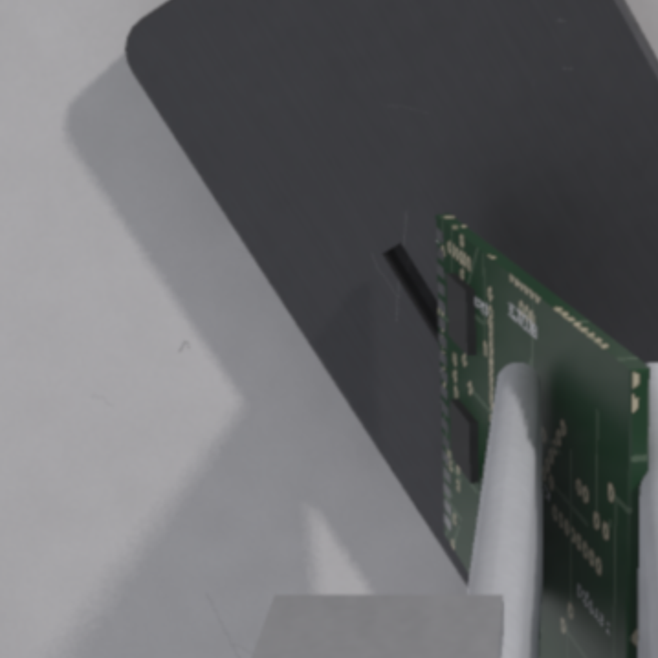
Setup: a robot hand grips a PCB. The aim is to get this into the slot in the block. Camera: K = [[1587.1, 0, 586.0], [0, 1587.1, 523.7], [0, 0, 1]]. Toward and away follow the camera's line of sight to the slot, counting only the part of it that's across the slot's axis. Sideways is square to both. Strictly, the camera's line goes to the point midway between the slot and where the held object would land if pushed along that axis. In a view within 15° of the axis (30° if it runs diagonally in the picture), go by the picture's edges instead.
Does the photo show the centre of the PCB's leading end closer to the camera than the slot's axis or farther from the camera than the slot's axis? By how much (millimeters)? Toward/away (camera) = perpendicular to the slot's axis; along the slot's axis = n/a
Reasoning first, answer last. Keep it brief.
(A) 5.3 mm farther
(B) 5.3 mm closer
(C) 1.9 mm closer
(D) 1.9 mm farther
Tip at [446, 379], slot at [478, 387]
Gap along the axis ≈ 9.3 mm
Pushed straight in, it lands at [457, 359]
Its miss has a component of 15.1 px closer to the camera
Scale that way ≈ 7.87 px/mm
Offset = 15.1 / 7.87 = 1.9 mm
Answer: C

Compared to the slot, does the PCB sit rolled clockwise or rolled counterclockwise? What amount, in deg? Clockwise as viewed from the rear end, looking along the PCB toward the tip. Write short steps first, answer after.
Across its tip, its midline runs from [440, 379] to [453, 378]
Matched to the slot, that would run from [441, 383] to [452, 375]
So it's rolled about 31° clockwise
Answer: clockwise, 31°
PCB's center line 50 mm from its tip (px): [567, 525]
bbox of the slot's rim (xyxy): [381, 242, 570, 524]
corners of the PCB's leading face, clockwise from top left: [435, 214], [449, 214], [457, 532], [444, 533]
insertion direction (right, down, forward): [0.06, -0.34, 0.94]
